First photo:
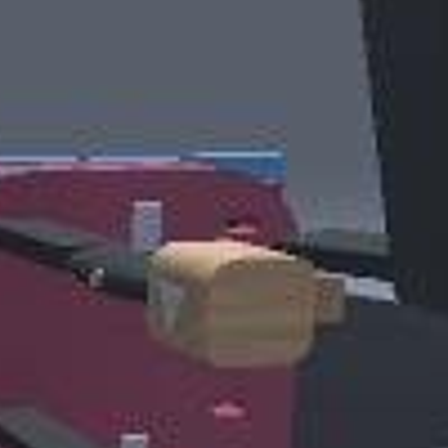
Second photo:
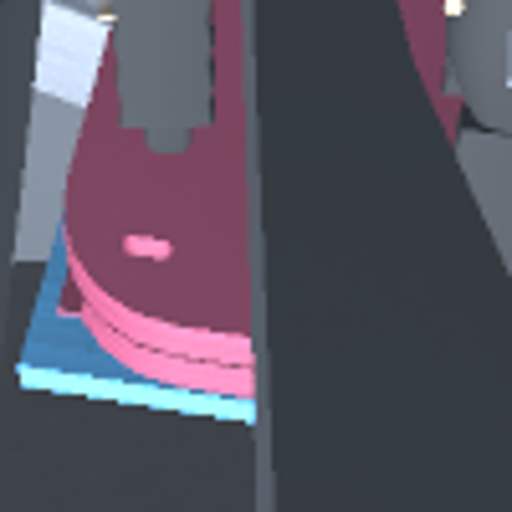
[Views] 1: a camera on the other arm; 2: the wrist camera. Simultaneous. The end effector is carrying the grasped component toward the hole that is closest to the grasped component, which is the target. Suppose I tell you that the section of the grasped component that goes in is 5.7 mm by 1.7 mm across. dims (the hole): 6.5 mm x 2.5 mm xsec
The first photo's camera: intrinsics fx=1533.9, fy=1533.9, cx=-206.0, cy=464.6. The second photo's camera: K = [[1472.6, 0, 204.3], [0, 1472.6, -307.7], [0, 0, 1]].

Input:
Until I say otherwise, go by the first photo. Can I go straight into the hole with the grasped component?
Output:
Not yet. Tilt the grasped component's tail end 2.8° toward the bottom of the picture, pivoting on its tip. Twist it 9.6° clockwise, as seen from its tail end. Move the grasped component 1 mm toward the top of the picture and 3 mm further from the camera. Then slide it straight in.
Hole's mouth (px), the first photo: (242, 224)
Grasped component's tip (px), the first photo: (283, 243)
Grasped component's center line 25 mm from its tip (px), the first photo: (372, 254)
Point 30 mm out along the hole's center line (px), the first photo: (336, 245)
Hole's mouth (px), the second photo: (146, 247)
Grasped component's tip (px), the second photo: (169, 147)
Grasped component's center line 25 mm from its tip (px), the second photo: (162, 12)
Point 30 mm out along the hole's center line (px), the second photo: (138, 92)
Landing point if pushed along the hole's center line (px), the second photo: (172, 246)
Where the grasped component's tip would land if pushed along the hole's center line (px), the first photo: (225, 229)
